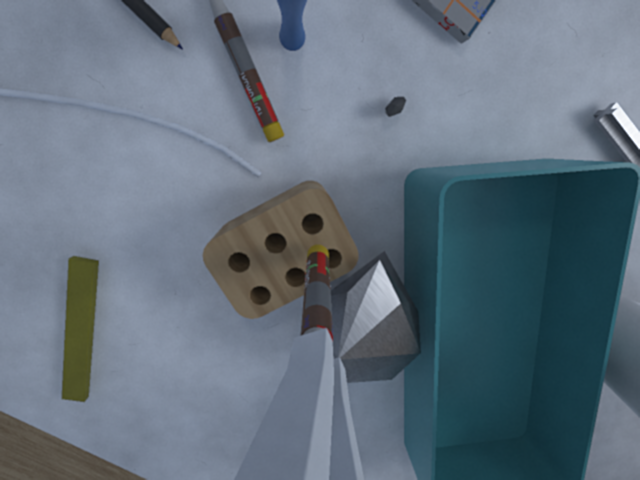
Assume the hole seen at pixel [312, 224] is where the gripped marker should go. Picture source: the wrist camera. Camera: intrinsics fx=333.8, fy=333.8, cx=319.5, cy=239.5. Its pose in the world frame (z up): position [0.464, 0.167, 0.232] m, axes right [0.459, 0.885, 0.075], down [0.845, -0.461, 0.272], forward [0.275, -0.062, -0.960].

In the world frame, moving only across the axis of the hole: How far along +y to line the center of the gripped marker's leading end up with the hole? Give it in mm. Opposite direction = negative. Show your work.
Move right ≈ 0.7 mm, along [0.26, 0.96, 0.00]
Move farther from the camera ≈ -15.4 mm, along [0.96, -0.26, 0.00]
y: 0.7 × 0.96 + -15.4 × -0.26 = 4.7 mm
Final answer: 4.7

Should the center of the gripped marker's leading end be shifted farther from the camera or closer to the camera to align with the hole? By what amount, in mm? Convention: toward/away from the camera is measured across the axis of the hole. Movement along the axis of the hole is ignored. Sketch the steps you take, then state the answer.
Leading end at (317, 253), hole at (312, 224)
Gap along the axis ≈ 7.4 mm
Pushed straight in, it lands at (317, 249)
Its miss has a component of 25.7 px farther from the camera
Scale that way ≈ 1.67 px/mm
Offset = 25.7 / 1.67 = 15.4 mm
Final answer: 15.4 mm closer

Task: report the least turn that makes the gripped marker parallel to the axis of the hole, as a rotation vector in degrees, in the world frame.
[-7, -4, 0]

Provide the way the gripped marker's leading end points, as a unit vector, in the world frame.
[-0.07, 0.12, -0.99]

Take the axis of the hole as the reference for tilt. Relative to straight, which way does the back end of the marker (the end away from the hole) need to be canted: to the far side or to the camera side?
Camera side

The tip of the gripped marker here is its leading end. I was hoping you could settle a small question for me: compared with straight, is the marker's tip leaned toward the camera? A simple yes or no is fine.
Yes

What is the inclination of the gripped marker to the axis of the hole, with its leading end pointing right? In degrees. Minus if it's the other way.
6

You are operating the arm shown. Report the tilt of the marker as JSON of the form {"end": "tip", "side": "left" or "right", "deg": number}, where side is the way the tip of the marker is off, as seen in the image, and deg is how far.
{"end": "tip", "side": "right", "deg": 6}
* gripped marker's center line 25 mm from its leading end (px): (317, 274)
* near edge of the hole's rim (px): (310, 213)
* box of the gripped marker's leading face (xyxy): [309, 245, 326, 261]
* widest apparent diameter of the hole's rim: 22 px
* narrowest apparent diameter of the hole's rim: 21 px
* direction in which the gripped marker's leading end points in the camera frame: [0.00, -0.38, 0.92]
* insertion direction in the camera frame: [-0.07, -0.27, 0.96]
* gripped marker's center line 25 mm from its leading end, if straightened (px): (321, 269)
